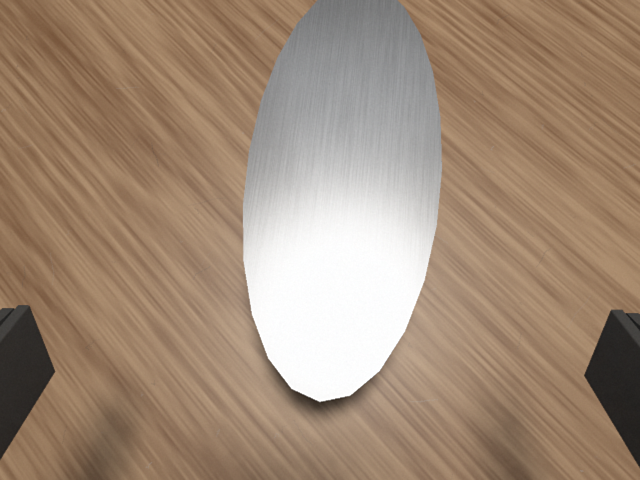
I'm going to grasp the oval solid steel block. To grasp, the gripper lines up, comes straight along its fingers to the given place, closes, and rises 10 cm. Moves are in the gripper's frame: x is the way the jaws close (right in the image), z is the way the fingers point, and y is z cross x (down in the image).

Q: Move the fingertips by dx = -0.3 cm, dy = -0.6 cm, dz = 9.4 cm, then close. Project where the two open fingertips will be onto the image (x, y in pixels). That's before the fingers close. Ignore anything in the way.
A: (160, 144) and (466, 146)

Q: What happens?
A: It's held firmly, and lifts cleanly.

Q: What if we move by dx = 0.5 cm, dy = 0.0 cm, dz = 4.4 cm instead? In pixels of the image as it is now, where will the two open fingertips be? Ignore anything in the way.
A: (138, 227) and (535, 230)
